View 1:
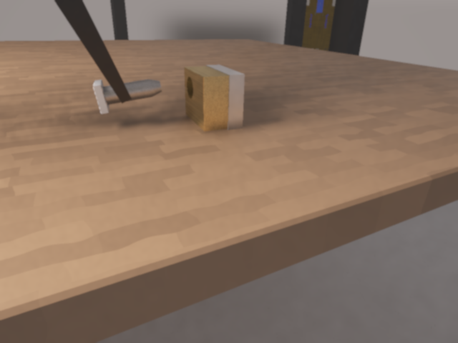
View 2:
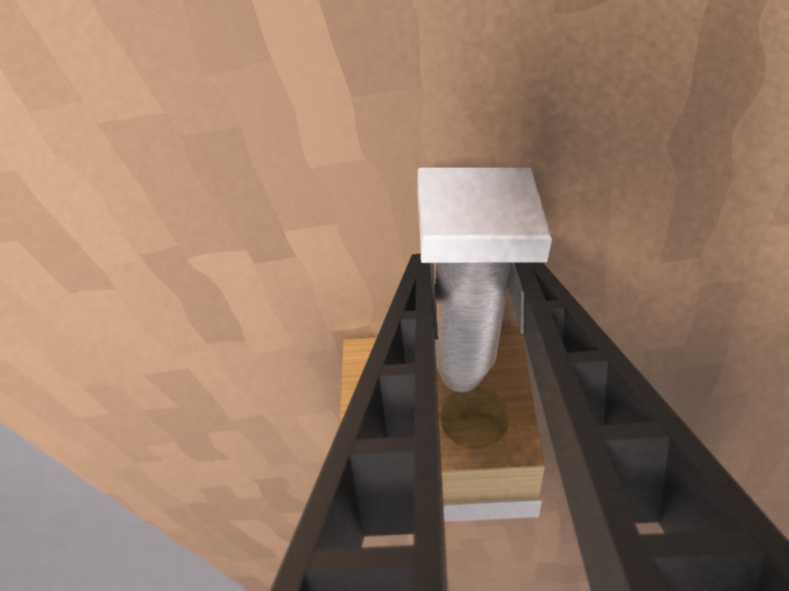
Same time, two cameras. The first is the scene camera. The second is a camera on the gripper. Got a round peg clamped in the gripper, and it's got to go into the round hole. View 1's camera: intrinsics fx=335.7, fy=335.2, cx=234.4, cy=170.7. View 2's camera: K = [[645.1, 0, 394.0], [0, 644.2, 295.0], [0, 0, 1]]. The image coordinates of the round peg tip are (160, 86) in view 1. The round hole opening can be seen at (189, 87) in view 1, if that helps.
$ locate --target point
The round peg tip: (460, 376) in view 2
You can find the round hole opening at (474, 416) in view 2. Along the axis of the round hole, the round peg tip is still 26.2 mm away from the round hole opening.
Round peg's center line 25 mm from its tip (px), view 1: (130, 91)
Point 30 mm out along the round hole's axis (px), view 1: (155, 89)
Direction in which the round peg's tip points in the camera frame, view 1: [0.95, -0.23, 0.23]
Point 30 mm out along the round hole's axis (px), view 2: (473, 355)
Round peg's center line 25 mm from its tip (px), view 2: (469, 300)
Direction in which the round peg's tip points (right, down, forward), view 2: [0.00, 0.72, 0.69]
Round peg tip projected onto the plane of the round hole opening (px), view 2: (463, 427)
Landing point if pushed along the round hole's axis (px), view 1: (190, 84)
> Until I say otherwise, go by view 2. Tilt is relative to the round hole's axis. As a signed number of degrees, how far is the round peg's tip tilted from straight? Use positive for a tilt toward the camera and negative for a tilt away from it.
+8.4°
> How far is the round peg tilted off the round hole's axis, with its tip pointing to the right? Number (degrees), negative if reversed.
-5.6
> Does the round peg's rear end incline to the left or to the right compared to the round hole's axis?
Right
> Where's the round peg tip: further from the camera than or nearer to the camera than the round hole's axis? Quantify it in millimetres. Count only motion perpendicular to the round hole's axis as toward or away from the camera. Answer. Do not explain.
3.3 mm nearer
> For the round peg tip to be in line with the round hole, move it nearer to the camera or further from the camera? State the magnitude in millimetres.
3.3 mm further
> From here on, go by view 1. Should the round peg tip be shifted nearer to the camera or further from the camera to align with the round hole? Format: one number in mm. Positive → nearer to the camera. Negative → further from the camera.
-3.8
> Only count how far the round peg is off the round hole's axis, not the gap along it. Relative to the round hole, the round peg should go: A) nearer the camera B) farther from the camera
B
